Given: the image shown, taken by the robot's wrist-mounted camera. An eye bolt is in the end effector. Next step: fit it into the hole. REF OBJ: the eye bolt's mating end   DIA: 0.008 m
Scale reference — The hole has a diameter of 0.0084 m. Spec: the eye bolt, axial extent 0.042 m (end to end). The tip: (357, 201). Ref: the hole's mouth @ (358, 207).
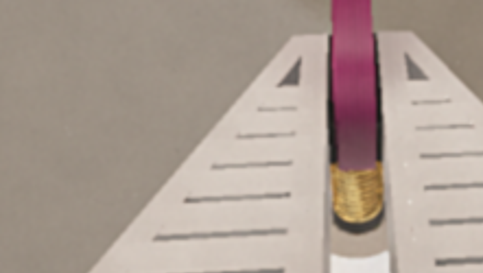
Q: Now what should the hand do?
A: It's lined up and straight, so push it straight in.
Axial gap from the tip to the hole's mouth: 1.5 mm
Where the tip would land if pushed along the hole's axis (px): (358, 207)
